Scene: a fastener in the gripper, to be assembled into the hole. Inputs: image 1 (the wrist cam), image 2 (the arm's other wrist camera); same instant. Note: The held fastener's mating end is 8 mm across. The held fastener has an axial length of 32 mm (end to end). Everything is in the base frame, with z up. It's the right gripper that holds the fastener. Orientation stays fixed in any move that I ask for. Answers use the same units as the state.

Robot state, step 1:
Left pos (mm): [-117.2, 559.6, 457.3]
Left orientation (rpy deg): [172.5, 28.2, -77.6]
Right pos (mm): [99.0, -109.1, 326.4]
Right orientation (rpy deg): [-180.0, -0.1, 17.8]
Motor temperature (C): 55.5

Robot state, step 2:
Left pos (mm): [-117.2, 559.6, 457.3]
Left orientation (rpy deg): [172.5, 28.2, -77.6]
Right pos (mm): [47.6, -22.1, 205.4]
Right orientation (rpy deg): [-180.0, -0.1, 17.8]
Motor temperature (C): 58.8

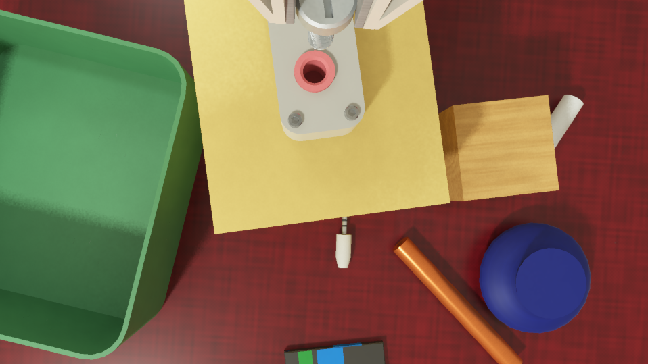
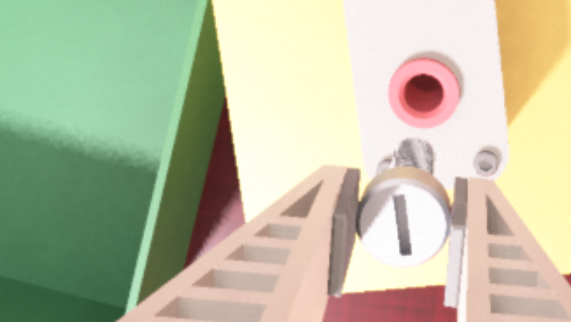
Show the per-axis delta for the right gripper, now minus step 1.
[-51.4, 87.0, -121.0]
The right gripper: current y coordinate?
-22.1 mm
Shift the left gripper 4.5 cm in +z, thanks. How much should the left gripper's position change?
[0.0, 0.0, 45.0]
